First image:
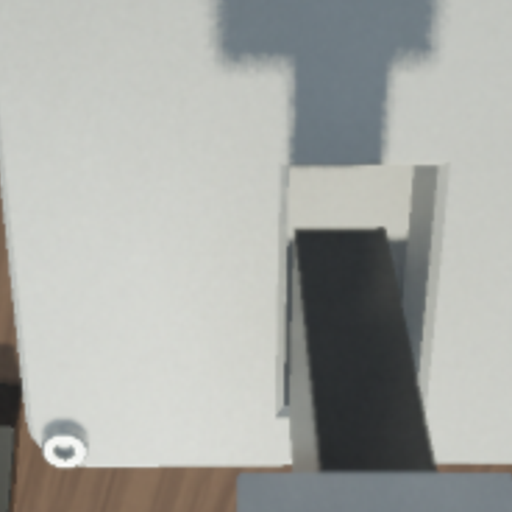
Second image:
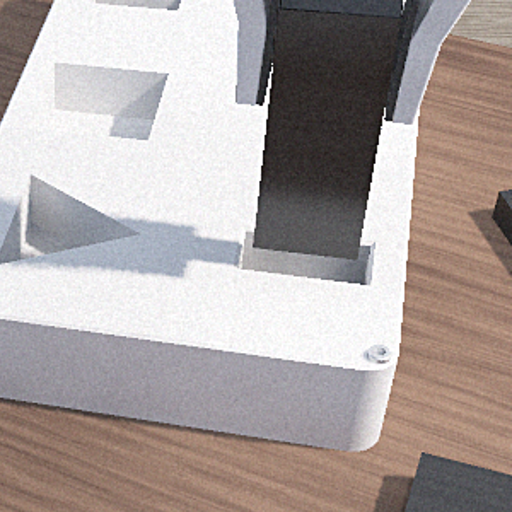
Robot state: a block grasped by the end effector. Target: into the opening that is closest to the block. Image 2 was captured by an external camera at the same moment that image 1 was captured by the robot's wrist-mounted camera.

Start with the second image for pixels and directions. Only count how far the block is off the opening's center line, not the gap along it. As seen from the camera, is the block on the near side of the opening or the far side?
near
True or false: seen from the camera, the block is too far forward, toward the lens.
True
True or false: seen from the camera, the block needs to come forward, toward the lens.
False
